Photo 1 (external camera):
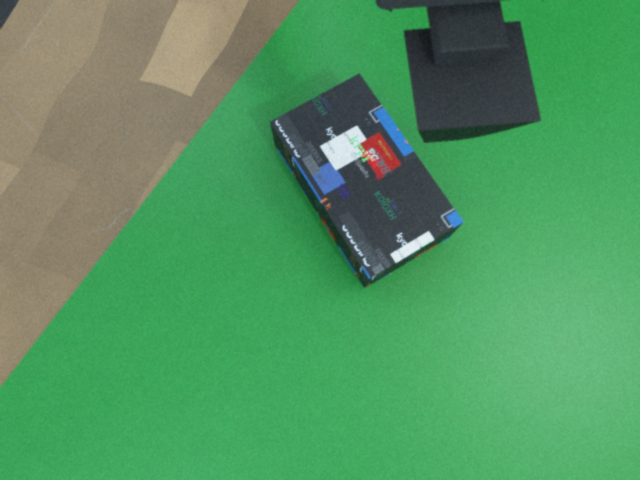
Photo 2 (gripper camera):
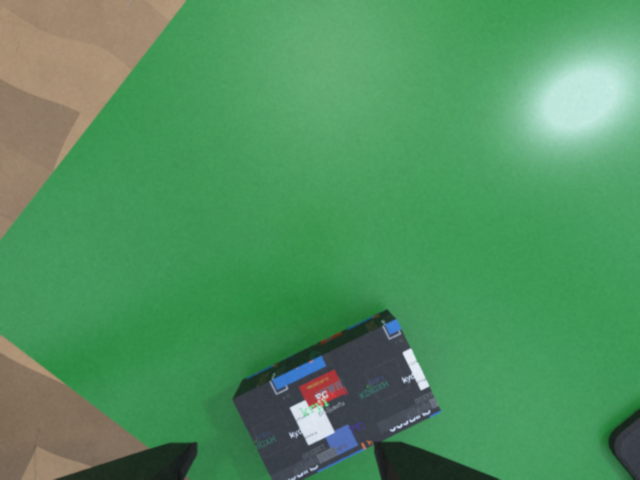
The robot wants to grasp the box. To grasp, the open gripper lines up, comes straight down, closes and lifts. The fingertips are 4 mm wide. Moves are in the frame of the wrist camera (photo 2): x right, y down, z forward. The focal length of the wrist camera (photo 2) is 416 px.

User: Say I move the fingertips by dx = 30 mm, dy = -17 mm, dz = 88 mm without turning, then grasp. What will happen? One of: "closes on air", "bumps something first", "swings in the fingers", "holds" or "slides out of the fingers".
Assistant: slides out of the fingers
